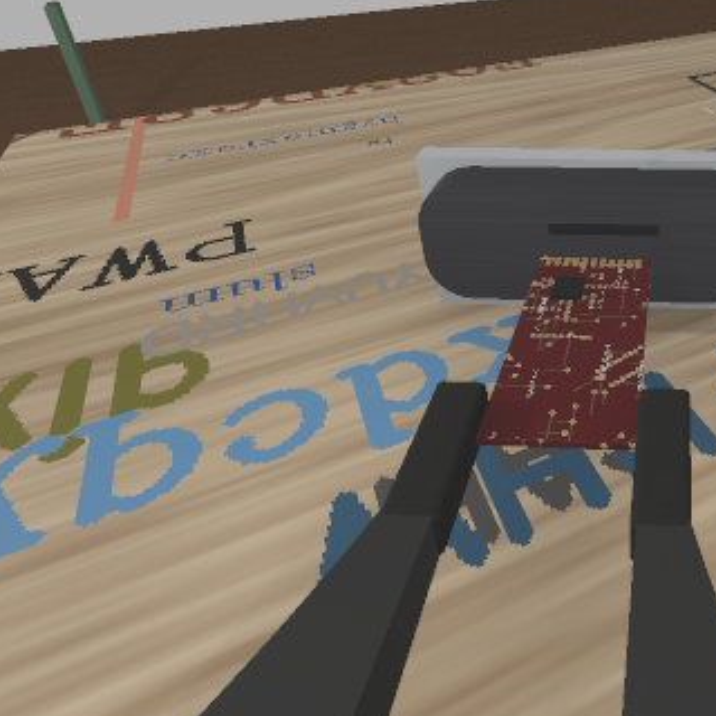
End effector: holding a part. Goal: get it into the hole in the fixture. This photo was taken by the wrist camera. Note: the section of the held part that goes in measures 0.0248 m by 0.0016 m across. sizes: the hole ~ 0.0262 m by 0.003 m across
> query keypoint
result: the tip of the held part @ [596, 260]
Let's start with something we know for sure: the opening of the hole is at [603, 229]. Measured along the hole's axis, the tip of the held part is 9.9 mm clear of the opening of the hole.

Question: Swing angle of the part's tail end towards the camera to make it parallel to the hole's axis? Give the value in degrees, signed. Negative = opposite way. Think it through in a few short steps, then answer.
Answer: If it were straight, the part would be seen about 33° from end-on
It's seen about 31° from end-on
Its tail end leans 33 - 31 = 2° towards the camera, so its tip points away from the camera
Answer: -2
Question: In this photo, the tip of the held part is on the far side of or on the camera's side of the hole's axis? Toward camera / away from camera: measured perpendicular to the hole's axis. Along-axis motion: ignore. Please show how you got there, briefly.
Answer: Tip at [596, 260], hole at [603, 229]
Gap along the axis ≈ 9.9 mm
Pushed straight in, it lands at [600, 238]
Its miss has a component of 9.4 px away from the camera
Scale that way ≈ 3.62 px/mm
Offset = 9.4 / 3.62 = 2.6 mm
Answer: Far side
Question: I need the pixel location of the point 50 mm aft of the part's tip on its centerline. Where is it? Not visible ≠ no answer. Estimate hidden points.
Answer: [562, 417]
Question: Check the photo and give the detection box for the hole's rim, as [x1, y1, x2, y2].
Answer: [547, 223, 658, 236]
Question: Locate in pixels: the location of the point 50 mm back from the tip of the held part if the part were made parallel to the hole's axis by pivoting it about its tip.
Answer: [563, 424]
